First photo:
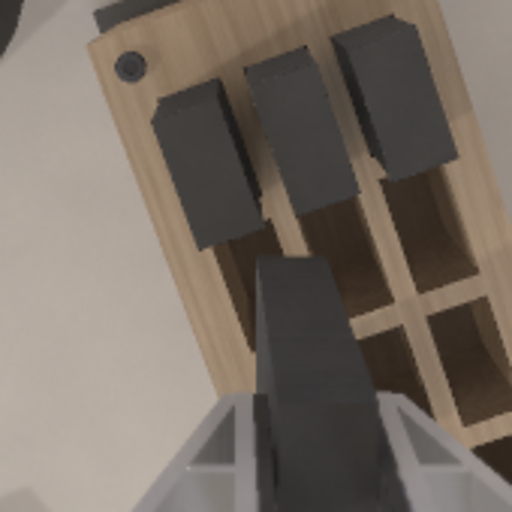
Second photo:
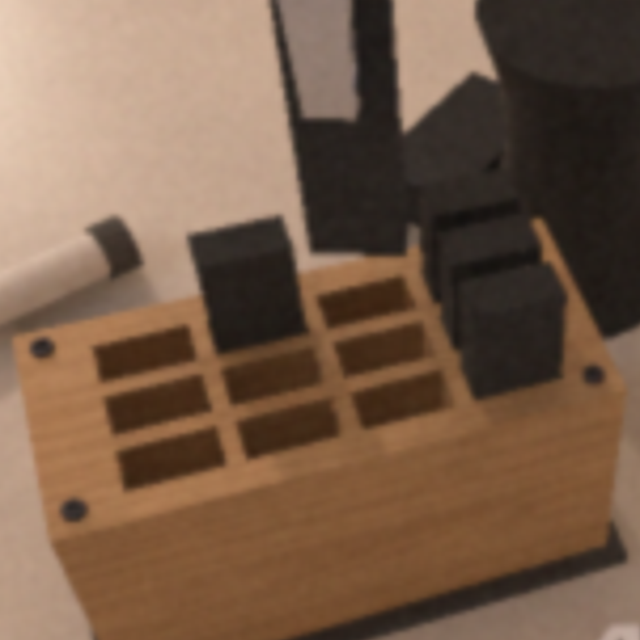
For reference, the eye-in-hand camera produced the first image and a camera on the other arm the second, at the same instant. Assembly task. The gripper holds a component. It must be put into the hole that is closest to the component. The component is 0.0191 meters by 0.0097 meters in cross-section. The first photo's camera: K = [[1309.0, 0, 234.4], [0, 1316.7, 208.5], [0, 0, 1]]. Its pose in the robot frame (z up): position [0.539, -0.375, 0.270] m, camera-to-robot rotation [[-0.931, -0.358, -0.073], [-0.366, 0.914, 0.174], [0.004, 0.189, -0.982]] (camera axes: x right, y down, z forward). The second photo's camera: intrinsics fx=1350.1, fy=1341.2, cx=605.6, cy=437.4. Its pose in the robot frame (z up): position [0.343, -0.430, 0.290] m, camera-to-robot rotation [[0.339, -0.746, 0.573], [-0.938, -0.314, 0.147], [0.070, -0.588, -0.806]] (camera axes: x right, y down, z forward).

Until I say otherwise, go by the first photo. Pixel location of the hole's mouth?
(260, 286)
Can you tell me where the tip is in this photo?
(290, 322)
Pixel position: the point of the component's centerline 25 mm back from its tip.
(302, 378)
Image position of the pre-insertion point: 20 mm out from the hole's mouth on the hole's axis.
(264, 320)
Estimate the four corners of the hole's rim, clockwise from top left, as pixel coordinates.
(208, 239), (271, 217), (312, 332), (251, 353)
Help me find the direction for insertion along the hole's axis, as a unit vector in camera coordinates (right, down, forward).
[0.00, -0.19, 0.98]
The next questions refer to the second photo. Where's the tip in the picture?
(359, 238)
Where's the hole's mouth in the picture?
(366, 301)
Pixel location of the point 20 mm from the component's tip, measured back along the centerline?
(351, 165)
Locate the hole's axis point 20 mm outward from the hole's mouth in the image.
(358, 236)
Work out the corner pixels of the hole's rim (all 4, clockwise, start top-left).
(314, 295), (403, 274), (417, 308), (327, 329)
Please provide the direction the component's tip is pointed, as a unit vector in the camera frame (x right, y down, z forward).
[-0.07, 0.58, 0.81]
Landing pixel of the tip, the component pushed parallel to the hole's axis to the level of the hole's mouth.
(368, 314)
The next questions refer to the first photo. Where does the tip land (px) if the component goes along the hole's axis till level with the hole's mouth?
(283, 281)
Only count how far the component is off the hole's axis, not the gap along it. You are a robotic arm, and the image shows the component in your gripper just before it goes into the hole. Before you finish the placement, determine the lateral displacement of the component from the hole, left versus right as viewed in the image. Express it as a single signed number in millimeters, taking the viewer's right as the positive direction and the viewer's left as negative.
+4 mm
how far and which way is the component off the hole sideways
4 mm right
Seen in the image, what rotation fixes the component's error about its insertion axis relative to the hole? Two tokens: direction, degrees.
anticlockwise 20
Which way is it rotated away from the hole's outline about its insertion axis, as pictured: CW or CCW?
CW
